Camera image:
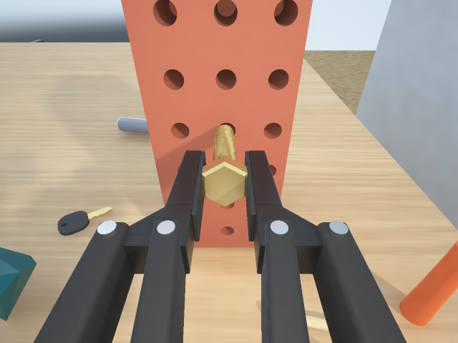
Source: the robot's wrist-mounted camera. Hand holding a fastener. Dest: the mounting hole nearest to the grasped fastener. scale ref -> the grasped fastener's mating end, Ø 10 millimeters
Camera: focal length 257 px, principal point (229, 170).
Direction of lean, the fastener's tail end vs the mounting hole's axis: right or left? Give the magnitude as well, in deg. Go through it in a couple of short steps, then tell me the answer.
Tip at (224, 133)
50 mm back along its center line: (224, 174)
If it were straight, that would be at (222, 193)
The difference has a component of 1.8 px right
At about 2.59 px/mm, that's 1.8 / 2.59 = 0.7 mm
Its tail end leans asin(0.7 / 50) = 1° that way, so its tip points left
Answer: Right, 1°

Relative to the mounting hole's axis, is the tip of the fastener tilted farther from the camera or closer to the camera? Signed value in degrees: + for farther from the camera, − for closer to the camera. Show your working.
If it were straight, the fastener would be seen about 28° from end-on
It's seen about 18° from end-on
Its tail end leans 28 - 18 = 10° closer to the camera, so its tip points farther from the camera
Answer: 10
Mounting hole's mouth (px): (226, 130)
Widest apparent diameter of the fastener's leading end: 17 px
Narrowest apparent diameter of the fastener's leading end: 17 px
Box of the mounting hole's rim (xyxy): [217, 122, 235, 138]
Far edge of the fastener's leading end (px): (224, 141)
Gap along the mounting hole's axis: 3.1 mm
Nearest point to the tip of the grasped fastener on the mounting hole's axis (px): (226, 133)
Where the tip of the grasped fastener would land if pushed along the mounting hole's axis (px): (224, 130)
